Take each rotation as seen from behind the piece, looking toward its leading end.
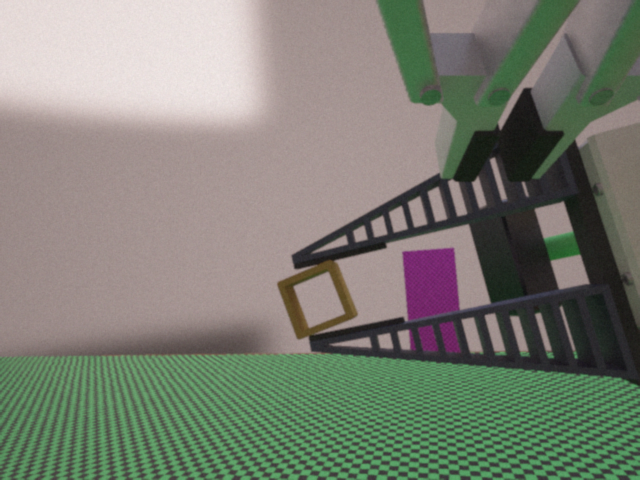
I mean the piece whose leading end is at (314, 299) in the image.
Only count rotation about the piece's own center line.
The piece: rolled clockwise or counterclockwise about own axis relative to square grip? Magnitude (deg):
Clockwise, 9°
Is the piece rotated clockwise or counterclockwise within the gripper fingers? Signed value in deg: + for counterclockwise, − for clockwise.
-9
